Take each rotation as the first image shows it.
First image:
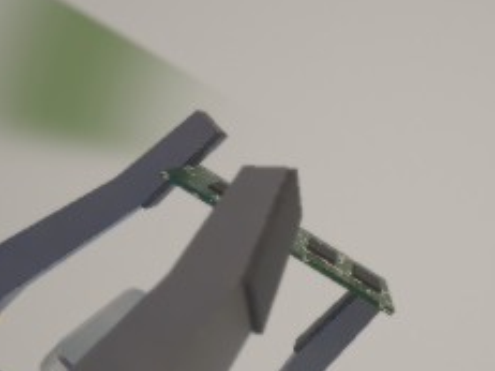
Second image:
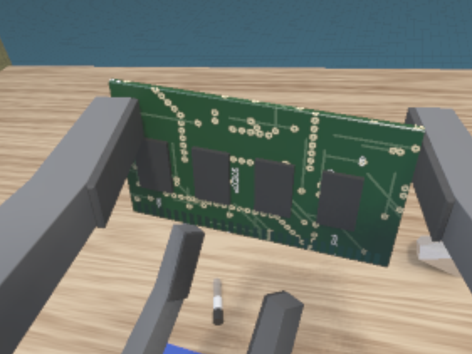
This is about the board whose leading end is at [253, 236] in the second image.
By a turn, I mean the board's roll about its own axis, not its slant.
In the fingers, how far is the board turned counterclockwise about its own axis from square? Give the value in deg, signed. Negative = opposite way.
14
